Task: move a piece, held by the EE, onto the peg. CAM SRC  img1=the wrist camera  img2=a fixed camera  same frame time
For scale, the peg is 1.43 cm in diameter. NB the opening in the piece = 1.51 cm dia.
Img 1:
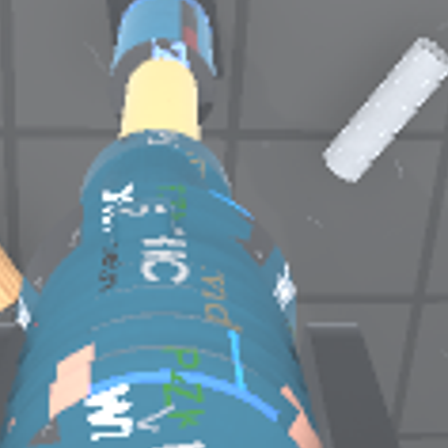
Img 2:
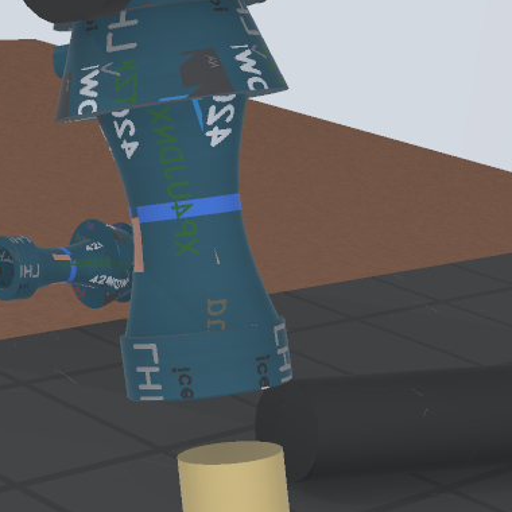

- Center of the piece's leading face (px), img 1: [156, 201]
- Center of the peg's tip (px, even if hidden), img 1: [156, 193]
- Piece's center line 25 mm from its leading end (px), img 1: [157, 268]
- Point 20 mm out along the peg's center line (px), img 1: [153, 249]
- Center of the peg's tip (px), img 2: [229, 452]
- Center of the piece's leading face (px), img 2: [209, 388]
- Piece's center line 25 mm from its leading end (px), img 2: [184, 206]
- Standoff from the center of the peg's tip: 0.87 cm
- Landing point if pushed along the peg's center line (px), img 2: [216, 451]
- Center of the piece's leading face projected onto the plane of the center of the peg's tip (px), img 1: [157, 179]
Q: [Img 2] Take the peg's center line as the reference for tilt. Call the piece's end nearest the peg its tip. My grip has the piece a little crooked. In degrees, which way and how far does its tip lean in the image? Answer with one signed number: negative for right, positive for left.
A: -1.8°
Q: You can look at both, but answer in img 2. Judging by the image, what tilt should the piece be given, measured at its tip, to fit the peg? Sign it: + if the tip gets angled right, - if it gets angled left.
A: -1.8°
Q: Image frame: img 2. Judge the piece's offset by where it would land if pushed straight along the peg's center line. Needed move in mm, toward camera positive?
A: 1.6 mm
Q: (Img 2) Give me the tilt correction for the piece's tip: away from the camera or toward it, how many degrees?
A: Away from the camera, 3.3°
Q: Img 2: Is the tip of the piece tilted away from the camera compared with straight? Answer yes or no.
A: no
